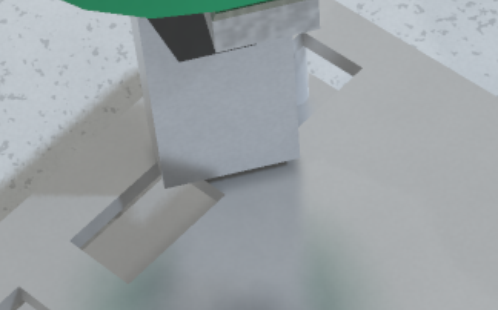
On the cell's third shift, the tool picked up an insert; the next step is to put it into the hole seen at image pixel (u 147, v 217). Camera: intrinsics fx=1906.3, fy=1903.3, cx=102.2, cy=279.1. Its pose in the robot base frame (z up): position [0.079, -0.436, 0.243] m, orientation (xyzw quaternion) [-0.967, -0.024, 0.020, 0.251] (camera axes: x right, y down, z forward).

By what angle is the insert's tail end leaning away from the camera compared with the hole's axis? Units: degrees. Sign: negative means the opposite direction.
0

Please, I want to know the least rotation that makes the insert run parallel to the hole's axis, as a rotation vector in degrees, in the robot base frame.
[0, 0, 0]

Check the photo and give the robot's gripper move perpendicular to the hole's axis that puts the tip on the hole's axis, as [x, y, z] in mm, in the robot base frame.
[-11.5, -12.8, 0.0]

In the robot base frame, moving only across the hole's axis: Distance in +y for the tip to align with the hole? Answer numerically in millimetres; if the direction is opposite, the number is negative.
-13

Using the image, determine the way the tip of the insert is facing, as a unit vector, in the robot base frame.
[0.10, -0.09, -0.99]

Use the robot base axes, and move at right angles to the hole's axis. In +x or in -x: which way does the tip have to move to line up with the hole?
-x

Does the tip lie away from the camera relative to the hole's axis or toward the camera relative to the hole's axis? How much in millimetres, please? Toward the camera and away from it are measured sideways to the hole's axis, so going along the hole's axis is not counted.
Away, 11 mm

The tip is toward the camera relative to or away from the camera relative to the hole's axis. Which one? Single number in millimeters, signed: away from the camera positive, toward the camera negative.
11

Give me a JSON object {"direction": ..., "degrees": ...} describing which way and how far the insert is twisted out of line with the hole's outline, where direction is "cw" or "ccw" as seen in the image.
{"direction": "cw", "degrees": 35}

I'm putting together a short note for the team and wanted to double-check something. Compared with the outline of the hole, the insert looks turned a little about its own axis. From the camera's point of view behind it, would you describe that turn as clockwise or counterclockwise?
Clockwise

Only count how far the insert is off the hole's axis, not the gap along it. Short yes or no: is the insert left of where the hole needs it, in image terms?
No

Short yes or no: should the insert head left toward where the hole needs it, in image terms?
Yes

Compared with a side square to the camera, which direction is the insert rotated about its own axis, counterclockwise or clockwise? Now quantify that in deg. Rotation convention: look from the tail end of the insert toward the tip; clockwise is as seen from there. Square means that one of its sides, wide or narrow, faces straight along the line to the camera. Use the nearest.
Counterclockwise, 8 degrees
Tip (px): (223, 143)
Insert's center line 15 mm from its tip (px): (216, 81)
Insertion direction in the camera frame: [0.12, 0.56, 0.82]
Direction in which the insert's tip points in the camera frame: [0.12, 0.56, 0.82]
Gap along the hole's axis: 2 mm
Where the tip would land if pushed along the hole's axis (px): (224, 150)
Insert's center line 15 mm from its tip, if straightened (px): (216, 81)
